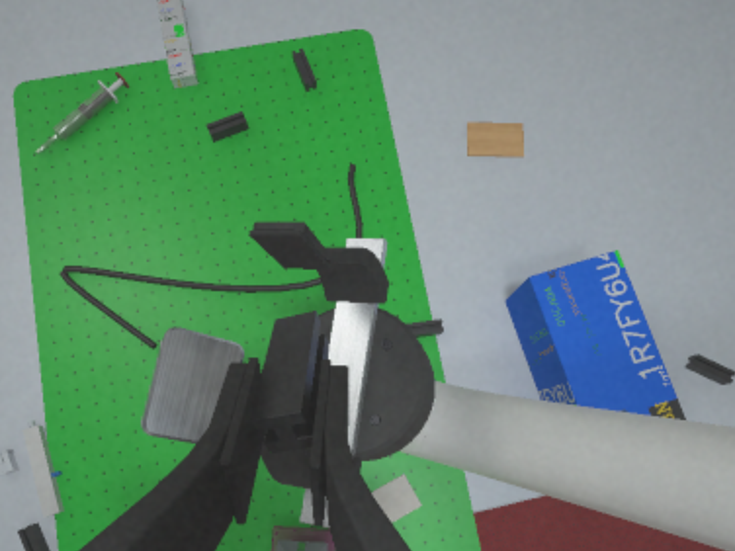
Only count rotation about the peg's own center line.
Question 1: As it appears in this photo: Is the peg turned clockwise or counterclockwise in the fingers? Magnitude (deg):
17 degrees counterclockwise

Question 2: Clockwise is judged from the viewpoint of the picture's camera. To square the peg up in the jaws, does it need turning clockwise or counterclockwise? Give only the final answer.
clockwise
